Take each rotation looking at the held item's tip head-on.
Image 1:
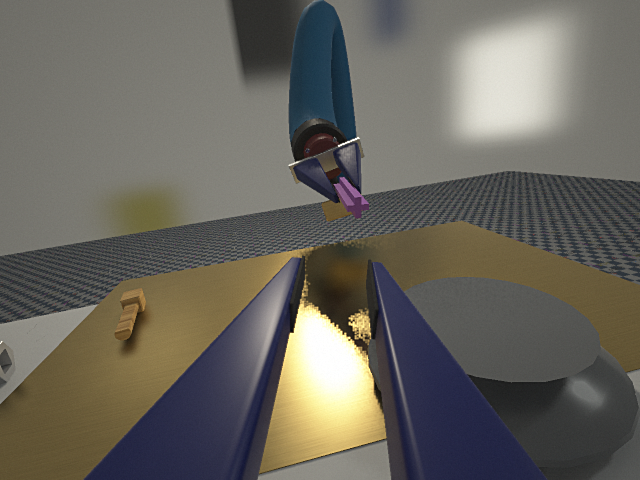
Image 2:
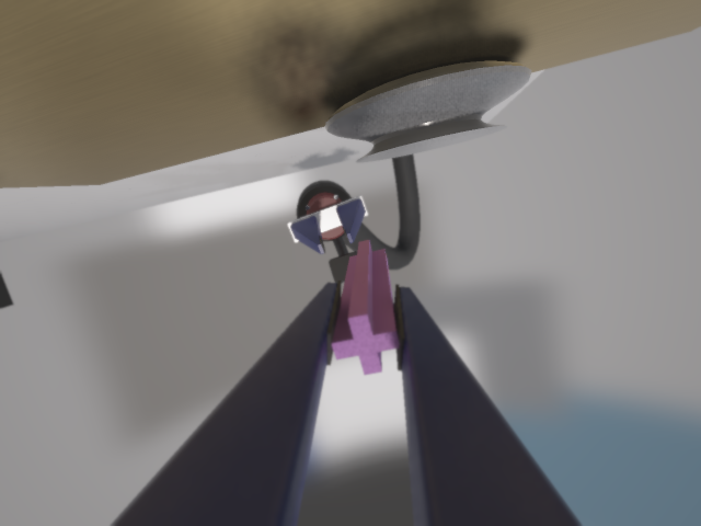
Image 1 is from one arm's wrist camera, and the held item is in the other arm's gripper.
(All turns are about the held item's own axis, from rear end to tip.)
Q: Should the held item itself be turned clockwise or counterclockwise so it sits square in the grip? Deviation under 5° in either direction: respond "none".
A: counterclockwise
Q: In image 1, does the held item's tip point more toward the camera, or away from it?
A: toward
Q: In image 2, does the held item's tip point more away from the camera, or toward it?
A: away
